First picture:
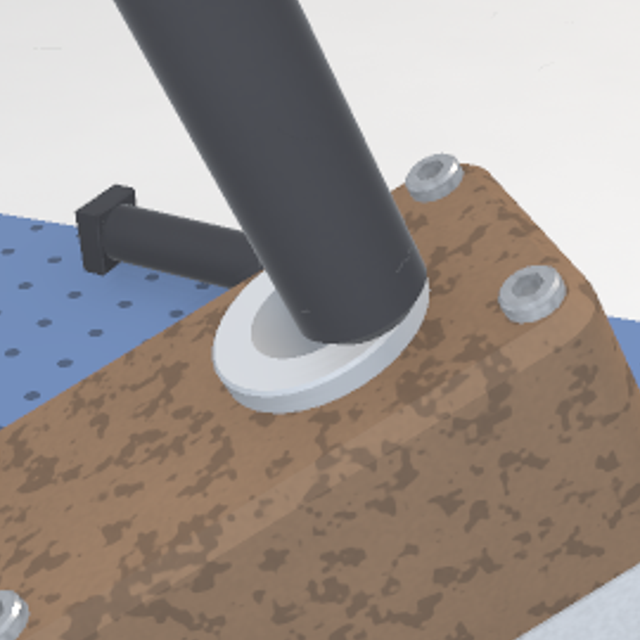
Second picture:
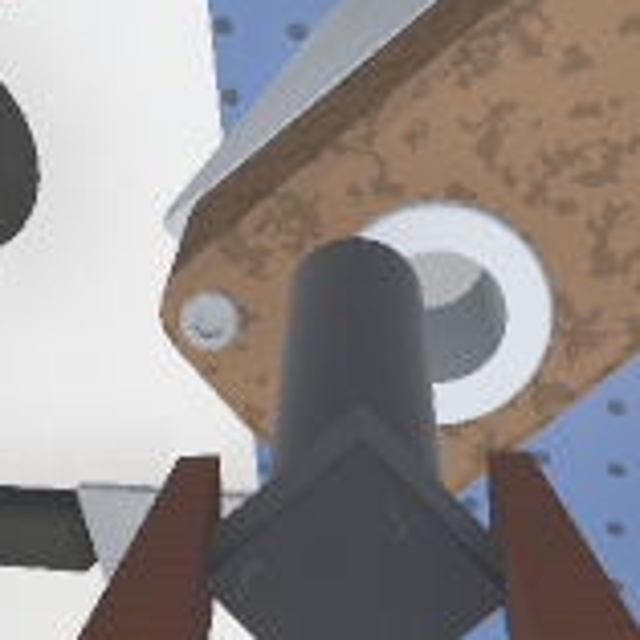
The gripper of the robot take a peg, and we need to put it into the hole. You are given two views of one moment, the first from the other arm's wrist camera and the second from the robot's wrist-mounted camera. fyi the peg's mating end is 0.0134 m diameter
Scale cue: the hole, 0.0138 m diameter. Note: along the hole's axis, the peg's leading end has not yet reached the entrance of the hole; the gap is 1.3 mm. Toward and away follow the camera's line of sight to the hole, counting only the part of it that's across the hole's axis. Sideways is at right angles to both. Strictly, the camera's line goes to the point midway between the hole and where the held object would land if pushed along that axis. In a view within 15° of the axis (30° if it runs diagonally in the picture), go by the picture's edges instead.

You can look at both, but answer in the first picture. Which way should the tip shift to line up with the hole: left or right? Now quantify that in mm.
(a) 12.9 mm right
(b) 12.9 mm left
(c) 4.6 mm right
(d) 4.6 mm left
d
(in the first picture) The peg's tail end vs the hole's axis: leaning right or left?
right
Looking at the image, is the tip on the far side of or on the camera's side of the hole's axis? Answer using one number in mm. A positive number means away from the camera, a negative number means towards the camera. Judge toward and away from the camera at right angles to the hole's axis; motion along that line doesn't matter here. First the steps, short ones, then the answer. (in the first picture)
The first picture: tip at [369, 311], hole at [312, 308]
The second picture: tip at [354, 294], hole at [438, 317]
Let g be the gap along the axis, d the offset away from the first picture's camera, and s the offset to the right in the first picture
s ≈ 4.6 mm
In the first picture it looks -3.1 mm out along the axis: 0.83 g + 0.55 d - 0.01 s = -3.1
In the second picture it looks -3.6 mm out along the axis: 0.33 g + 0.82 d + 0.47 s = -3.6
Solving: g = 1.3 mm, d = -7.6 mm
Answer: -7.6
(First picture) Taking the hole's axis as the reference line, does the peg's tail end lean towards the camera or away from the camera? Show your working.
If it were straight, the peg would be seen about 55° from end-on
It's seen about 58° from end-on
Its tail end leans 58 - 55 = 3° away from the camera, so its tip points towards the camera
Answer: away
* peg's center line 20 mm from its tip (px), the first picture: [279, 138]
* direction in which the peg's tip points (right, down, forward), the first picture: [0.38, 0.71, 0.59]
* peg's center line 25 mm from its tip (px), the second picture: [354, 404]
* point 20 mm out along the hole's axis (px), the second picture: [451, 390]
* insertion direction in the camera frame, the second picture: [0.01, -0.17, 0.99]
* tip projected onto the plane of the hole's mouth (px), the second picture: [354, 290]
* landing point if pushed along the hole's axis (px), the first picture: [375, 321]
